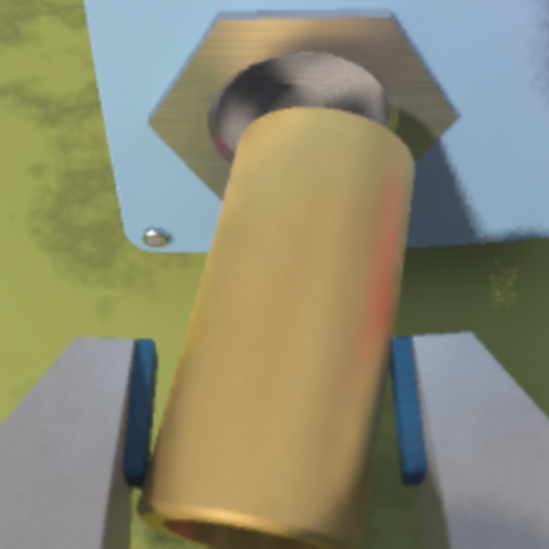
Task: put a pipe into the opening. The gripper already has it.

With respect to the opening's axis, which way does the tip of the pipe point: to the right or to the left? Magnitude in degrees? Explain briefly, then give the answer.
Tip at (325, 162)
50 mm back along its center line: (255, 496)
If it were straight, that would be at (347, 484)
The difference has a component of 93.8 px to the left
At about 8.96 px/mm, that's 93.8 / 8.96 = 10.5 mm
Its back end leans asin(10.5 / 50) = 12° that way, so its tip points to the right
Answer: Right, 12°
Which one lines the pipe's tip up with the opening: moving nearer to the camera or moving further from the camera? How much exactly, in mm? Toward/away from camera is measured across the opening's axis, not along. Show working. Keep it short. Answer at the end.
Tip at (325, 162), opening at (303, 123)
Gap along the axis ≈ 6.9 mm
Pushed straight in, it lands at (323, 128)
Its miss has a component of 6.4 px further from the camera
Scale that way ≈ 4.63 px/mm
Offset = 6.4 / 4.63 = 1.4 mm
Answer: Nearer, 1.4 mm
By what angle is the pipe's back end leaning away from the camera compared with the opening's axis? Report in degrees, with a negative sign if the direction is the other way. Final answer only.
7
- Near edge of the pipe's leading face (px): (320, 107)
